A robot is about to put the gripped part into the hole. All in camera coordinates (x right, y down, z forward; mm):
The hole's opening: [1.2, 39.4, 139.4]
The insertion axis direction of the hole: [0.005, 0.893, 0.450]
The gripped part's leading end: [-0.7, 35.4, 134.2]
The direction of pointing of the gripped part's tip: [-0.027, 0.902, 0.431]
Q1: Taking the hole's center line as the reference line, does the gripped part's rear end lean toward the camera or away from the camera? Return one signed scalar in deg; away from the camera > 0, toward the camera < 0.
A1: 1

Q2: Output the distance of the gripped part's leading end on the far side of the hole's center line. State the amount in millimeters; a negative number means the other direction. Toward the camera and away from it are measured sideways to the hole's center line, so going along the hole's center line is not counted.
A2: -3

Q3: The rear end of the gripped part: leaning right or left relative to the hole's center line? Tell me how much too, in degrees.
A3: Right, 2°
